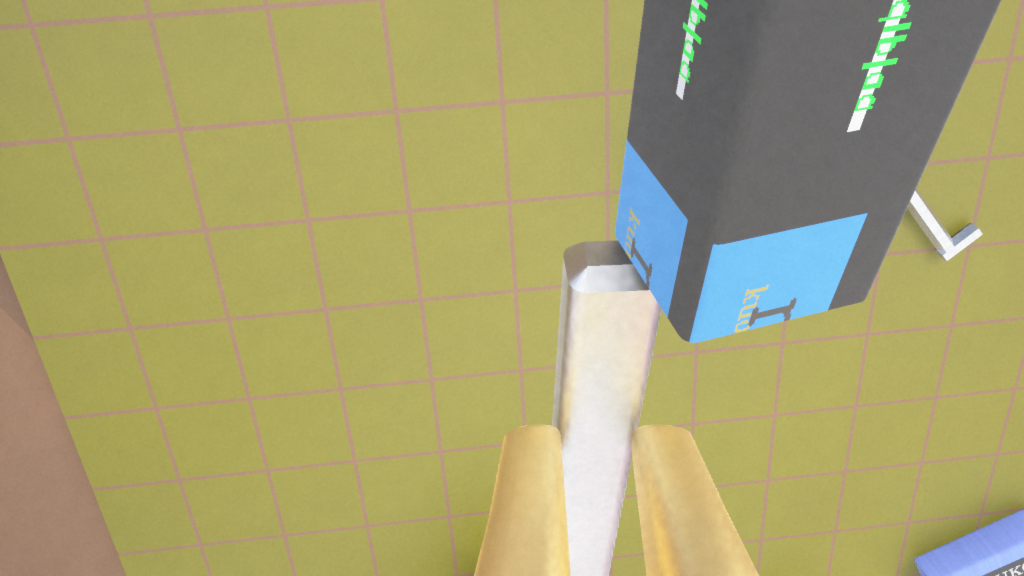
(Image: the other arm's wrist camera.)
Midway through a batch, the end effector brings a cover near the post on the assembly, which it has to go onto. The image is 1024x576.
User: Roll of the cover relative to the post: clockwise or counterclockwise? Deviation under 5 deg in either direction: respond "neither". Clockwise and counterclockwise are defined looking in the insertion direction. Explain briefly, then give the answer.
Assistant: Across its leading end, its midline runs from [644, 286] to [819, 247]
Matched to the post, that would run from [637, 270] to [830, 262]
So it's rolled about 14° counterclockwise
Answer: Counterclockwise

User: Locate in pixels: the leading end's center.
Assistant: [734, 266]

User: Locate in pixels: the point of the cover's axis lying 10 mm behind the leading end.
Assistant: [775, 116]

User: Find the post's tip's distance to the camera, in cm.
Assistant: 4.7 cm

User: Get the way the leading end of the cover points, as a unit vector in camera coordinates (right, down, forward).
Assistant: [-0.01, 0.72, 0.69]

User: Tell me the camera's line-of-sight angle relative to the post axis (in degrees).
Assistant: 49

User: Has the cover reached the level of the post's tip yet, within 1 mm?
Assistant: Yes

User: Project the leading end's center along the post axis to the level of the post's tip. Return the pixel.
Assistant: [733, 268]
